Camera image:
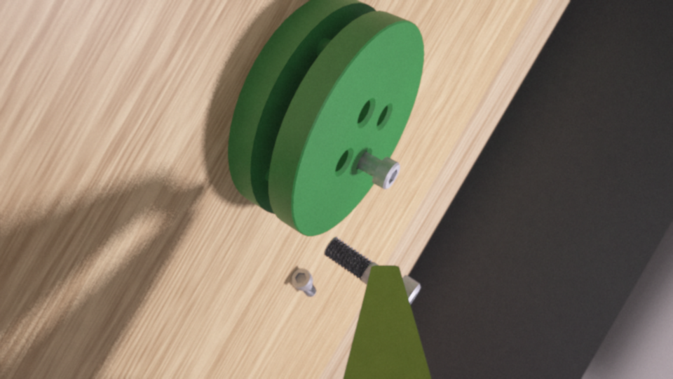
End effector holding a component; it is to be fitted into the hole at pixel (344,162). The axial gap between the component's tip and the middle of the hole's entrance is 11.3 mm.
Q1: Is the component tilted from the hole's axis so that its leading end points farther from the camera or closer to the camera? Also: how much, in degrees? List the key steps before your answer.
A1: If it were straight, the component would be seen about 73° from end-on
It's seen about 75° from end-on
Its rear end leans 75 - 73 = 2° farther from the camera, so its leading end points closer to the camera
Answer: 2° closer
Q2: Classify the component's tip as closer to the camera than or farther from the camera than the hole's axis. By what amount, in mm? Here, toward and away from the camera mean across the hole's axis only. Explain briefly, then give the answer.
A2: Leading end at (330, 245), hole at (344, 162)
Gap along the axis ≈ 11.3 mm
Pushed straight in, it lands at (295, 223)
Its miss has a component of 10.4 px closer to the camera
Scale that way ≈ 1.34 px/mm
Offset = 10.4 / 1.34 = 7.8 mm
Answer: 7.8 mm closer
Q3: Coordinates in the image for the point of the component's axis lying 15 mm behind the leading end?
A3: (378, 278)
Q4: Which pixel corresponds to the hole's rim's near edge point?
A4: (341, 159)
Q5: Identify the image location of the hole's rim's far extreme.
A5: (347, 165)
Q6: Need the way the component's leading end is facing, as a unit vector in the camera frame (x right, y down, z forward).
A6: [-0.80, -0.51, 0.31]
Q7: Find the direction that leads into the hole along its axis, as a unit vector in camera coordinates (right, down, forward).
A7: [-0.81, -0.47, 0.35]
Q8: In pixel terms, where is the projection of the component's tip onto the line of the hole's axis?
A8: (378, 180)
